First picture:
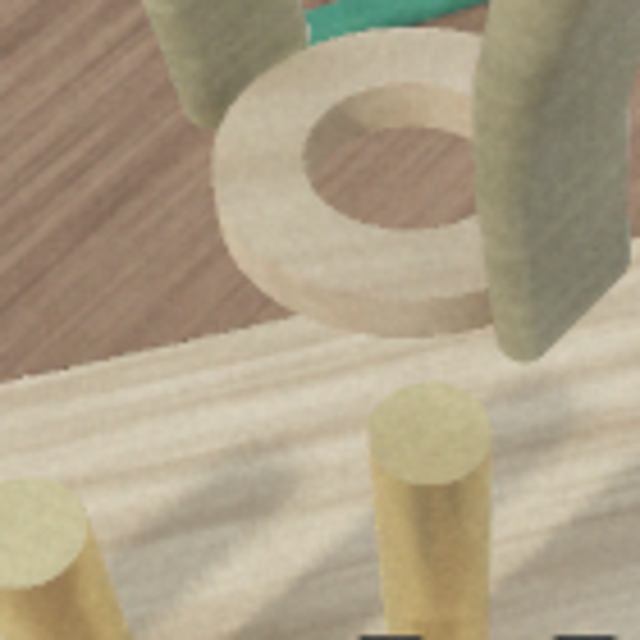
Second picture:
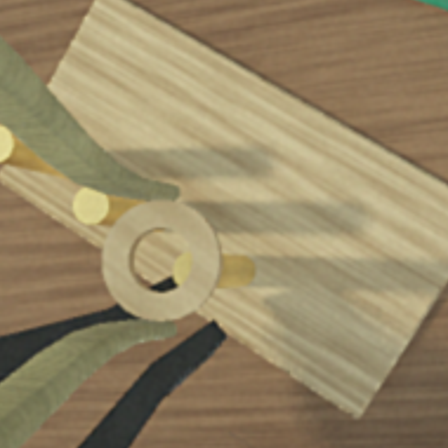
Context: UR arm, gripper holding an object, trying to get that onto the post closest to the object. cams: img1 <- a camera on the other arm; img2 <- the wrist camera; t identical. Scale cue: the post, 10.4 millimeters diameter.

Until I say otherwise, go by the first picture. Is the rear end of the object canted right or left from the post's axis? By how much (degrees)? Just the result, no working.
Right, 1°
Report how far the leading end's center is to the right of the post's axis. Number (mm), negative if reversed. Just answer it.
-1
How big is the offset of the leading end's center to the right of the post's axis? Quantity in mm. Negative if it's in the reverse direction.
-1
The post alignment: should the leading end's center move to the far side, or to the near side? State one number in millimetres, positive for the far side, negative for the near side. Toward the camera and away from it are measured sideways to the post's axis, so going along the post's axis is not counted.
-3
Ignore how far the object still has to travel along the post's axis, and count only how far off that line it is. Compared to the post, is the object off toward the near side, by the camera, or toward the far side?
Toward the far side, 3 mm.
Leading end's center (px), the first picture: (411, 196)
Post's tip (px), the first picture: (429, 432)
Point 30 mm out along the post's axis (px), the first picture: (418, 186)
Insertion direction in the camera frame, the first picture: [0.00, 0.55, 0.84]
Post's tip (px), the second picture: (191, 271)
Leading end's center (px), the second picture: (164, 261)
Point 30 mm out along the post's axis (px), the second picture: (151, 271)
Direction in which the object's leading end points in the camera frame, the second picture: [0.19, 0.05, 0.98]
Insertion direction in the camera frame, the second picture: [0.25, 0.01, 0.97]
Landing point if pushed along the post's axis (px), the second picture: (197, 261)
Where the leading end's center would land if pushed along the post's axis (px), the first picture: (421, 404)
